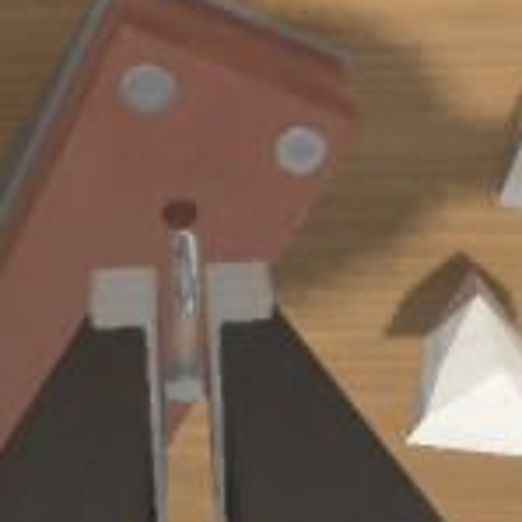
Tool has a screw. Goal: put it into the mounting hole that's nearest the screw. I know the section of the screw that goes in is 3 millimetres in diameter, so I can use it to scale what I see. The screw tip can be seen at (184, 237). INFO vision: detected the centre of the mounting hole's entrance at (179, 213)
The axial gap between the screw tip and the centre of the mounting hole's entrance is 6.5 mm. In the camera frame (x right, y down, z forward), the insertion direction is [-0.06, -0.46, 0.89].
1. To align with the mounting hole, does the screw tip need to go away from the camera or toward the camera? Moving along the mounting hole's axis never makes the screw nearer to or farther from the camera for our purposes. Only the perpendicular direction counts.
away
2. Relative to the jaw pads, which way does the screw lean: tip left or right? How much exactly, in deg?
right, 2°
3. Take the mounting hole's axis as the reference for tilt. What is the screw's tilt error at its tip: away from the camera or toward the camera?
The tip is off by 21° toward the camera.
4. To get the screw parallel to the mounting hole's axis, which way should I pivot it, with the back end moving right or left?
right
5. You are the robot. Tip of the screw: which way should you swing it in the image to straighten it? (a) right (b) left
b
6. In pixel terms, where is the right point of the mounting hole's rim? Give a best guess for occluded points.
(197, 212)
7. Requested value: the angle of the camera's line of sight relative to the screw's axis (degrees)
54°
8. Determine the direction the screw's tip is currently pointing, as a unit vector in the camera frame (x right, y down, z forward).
[-0.02, -0.75, 0.67]
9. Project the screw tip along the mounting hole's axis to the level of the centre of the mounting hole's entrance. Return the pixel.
(183, 208)
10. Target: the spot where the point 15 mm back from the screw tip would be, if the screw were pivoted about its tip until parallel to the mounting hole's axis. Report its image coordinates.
(188, 315)
